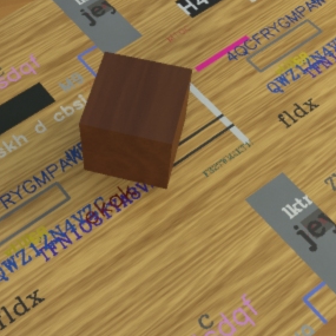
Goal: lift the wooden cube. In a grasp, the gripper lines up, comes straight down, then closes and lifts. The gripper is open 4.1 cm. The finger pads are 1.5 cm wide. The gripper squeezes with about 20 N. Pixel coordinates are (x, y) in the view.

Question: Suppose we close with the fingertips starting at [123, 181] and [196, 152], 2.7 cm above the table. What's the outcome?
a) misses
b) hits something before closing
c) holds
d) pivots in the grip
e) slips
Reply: e
